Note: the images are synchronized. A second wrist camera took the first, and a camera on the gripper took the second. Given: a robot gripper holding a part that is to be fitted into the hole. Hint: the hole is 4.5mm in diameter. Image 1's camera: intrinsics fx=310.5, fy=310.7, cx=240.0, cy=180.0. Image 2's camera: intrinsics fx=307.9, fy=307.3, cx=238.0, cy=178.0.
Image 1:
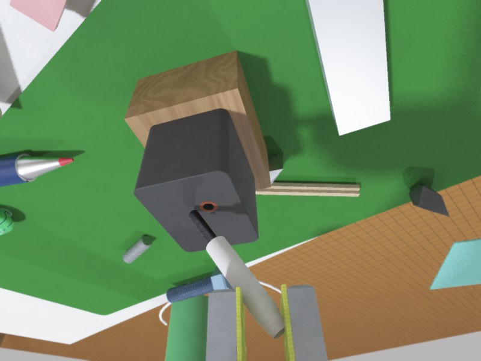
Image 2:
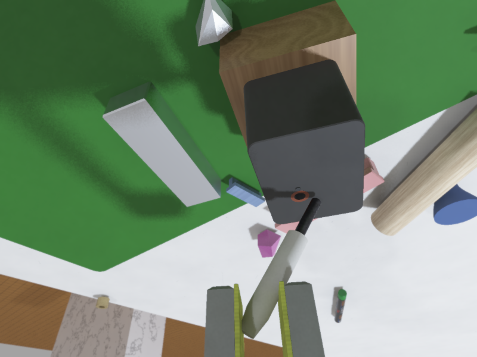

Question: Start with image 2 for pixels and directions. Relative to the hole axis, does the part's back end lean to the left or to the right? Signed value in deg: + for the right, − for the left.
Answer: -33
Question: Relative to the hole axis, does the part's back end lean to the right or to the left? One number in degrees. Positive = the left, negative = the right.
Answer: 33
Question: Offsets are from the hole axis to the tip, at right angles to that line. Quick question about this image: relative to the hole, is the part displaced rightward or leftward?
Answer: It's displaced rightward.
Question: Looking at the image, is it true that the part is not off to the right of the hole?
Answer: No
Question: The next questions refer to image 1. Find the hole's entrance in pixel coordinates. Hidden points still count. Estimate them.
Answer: (208, 206)
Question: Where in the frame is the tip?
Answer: (192, 212)
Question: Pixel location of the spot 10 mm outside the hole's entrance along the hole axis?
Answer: (207, 228)
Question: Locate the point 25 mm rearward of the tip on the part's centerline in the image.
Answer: (225, 258)
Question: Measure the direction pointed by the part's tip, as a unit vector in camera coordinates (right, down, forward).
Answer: [-0.56, -0.57, 0.61]
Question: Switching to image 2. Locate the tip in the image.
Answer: (317, 200)
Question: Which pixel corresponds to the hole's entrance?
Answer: (299, 196)
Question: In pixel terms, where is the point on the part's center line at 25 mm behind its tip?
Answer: (289, 252)
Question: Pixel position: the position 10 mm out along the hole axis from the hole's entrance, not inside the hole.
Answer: (304, 217)
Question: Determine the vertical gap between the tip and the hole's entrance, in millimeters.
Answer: 2.5
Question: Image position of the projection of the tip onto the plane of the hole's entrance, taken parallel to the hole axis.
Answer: (315, 195)
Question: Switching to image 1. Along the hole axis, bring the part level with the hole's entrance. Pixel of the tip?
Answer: (193, 207)
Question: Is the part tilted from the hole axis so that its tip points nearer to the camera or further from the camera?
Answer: Further
